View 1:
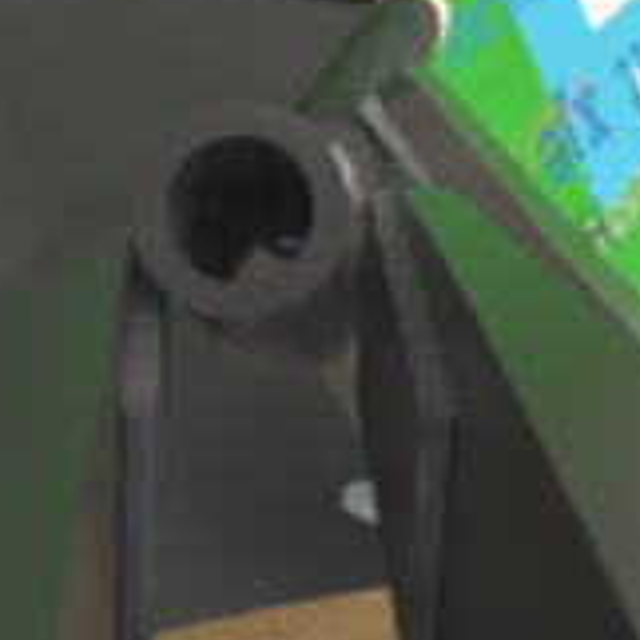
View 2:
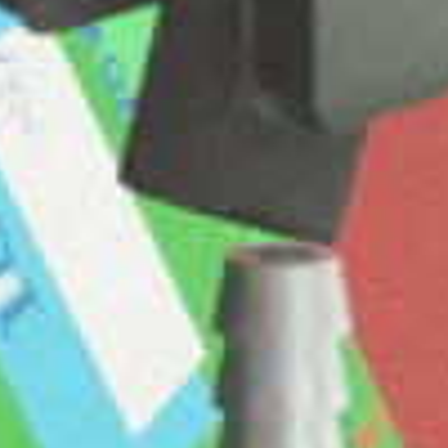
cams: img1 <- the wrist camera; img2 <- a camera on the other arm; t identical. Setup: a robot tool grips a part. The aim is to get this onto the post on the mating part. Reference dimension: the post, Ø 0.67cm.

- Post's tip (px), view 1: (293, 222)
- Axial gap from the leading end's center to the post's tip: 0.0024 m
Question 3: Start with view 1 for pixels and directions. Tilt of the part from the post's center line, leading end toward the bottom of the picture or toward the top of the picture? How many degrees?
22° down
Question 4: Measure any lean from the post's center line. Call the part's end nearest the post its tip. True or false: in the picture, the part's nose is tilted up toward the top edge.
False
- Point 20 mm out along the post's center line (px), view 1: (248, 300)
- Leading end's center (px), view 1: (289, 293)
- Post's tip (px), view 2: (281, 253)
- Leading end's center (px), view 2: (225, 216)
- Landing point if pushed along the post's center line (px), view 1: (293, 284)
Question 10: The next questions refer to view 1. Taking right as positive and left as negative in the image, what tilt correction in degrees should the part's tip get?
2°
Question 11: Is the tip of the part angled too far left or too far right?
Too far left
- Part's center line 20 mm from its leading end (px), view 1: (261, 246)
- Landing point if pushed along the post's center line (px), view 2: (225, 270)
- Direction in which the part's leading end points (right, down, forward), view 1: [0.10, 0.12, 0.99]
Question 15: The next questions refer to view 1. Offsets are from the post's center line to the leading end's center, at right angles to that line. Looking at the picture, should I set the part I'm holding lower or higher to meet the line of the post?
higher
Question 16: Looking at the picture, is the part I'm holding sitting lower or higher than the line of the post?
lower
